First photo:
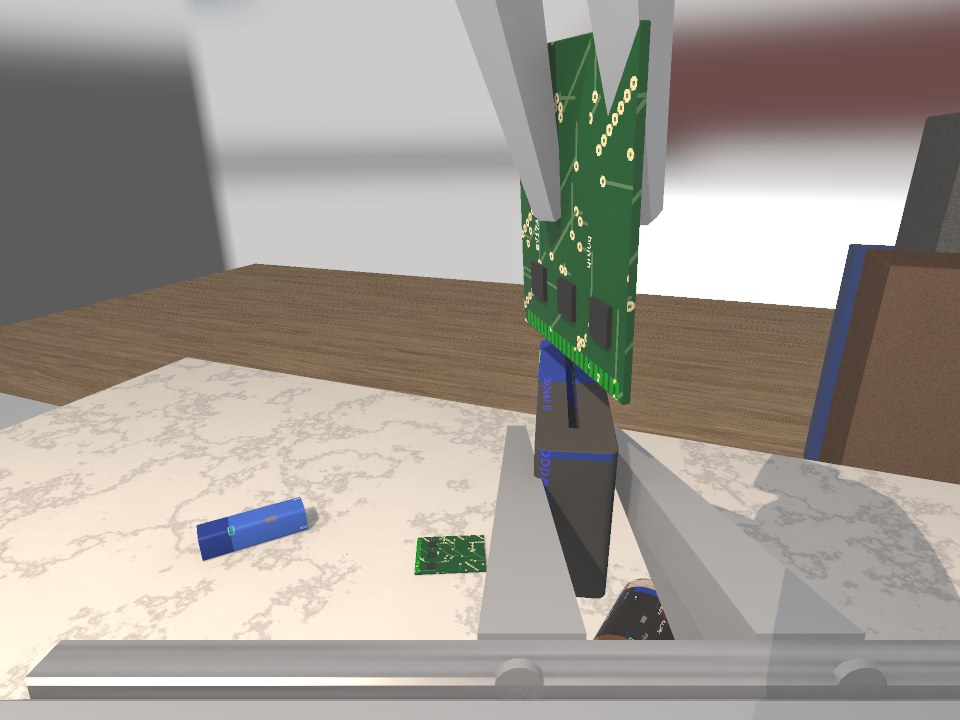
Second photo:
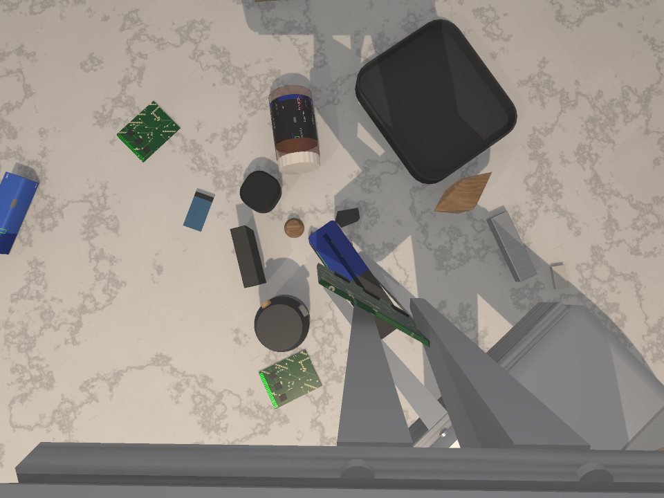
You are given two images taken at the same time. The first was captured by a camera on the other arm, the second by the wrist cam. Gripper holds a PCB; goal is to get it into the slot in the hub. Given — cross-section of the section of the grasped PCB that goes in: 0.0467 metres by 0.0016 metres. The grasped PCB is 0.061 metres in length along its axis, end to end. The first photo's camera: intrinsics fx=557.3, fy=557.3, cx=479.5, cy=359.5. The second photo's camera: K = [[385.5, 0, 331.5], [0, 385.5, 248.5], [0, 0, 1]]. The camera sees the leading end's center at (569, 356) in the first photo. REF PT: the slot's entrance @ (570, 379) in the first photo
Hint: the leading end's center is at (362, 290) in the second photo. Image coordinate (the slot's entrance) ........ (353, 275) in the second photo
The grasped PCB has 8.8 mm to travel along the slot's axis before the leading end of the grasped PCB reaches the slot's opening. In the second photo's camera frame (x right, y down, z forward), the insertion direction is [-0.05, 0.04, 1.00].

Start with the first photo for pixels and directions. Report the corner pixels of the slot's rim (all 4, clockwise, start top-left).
(564, 344), (572, 344), (579, 428), (568, 428)
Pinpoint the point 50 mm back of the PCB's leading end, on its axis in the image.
(569, 107)
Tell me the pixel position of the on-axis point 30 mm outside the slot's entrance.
(577, 253)
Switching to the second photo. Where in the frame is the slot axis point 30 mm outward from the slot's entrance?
(361, 277)
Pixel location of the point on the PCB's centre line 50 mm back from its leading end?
(382, 313)
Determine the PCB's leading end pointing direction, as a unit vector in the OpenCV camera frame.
[-0.05, -0.04, 1.00]
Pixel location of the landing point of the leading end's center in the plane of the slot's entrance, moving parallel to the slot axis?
(360, 288)
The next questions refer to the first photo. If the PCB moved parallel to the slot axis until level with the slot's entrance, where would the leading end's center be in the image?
(567, 392)
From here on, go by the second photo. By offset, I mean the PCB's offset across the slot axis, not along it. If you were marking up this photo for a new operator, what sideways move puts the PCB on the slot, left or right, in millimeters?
Left, 3.3 mm
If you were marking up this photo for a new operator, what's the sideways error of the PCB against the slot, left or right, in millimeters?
Right, 3.3 mm
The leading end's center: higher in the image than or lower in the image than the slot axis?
lower
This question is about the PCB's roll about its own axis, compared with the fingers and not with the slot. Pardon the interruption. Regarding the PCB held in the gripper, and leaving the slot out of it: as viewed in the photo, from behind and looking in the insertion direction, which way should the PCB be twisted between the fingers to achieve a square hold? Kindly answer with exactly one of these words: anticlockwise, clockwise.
anticlockwise
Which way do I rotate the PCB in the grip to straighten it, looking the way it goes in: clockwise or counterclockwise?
counterclockwise
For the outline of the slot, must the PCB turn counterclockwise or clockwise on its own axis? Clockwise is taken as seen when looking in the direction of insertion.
clockwise
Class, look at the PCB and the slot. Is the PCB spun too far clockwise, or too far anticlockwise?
anticlockwise
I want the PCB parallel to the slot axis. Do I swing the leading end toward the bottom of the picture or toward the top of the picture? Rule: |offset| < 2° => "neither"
down
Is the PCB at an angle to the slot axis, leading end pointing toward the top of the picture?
yes
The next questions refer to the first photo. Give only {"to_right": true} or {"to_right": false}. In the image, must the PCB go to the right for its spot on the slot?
{"to_right": true}
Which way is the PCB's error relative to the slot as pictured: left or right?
Left
